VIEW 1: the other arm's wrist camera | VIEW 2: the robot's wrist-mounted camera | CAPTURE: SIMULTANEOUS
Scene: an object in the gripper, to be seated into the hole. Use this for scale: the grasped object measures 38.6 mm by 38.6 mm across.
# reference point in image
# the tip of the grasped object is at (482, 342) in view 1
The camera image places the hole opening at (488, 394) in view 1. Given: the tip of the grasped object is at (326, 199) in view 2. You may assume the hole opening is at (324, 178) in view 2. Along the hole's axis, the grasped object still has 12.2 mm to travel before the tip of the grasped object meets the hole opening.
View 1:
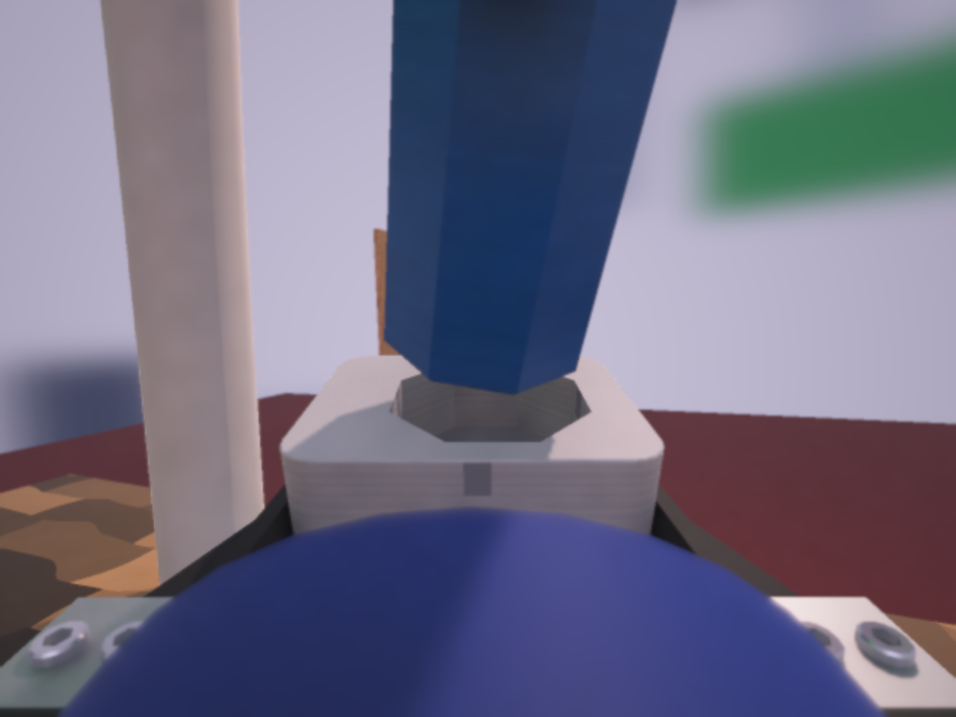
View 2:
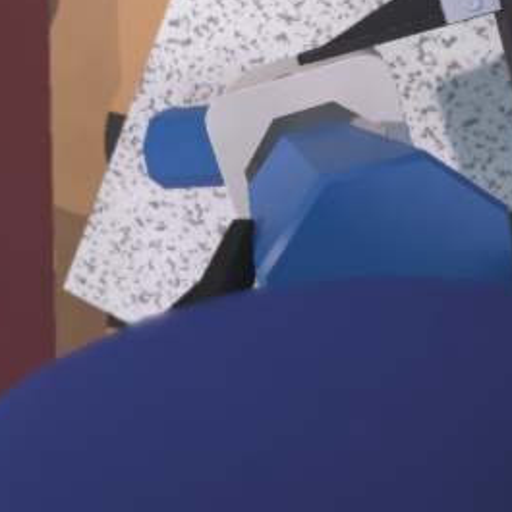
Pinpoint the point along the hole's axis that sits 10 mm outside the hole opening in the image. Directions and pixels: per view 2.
(324, 190)

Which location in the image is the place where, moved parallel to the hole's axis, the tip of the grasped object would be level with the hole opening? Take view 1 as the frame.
(481, 394)

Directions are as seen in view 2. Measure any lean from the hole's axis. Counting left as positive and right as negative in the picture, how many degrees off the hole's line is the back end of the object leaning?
-8°

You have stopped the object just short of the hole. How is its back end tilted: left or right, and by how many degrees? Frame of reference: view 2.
Right, 8°

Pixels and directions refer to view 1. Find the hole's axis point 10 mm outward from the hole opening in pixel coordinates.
(489, 352)

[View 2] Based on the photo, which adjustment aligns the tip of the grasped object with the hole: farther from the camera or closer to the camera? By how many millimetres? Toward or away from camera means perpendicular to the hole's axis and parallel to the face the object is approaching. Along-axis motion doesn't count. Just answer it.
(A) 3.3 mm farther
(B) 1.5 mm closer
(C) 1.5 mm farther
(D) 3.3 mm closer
B

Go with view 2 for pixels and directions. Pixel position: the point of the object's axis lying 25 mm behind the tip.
(342, 219)

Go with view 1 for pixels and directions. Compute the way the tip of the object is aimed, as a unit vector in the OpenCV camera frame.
[-0.12, 0.86, 0.50]

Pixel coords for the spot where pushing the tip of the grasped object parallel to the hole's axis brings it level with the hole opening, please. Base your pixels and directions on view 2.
(326, 183)

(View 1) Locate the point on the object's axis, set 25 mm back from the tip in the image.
(499, 225)

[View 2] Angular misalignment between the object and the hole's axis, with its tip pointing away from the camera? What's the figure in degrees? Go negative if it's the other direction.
+10

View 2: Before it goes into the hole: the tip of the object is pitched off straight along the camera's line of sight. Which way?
Away from the lens

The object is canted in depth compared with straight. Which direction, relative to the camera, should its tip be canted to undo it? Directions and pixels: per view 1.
Toward the camera

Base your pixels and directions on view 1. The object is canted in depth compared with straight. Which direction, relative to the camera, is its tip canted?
Away from the camera
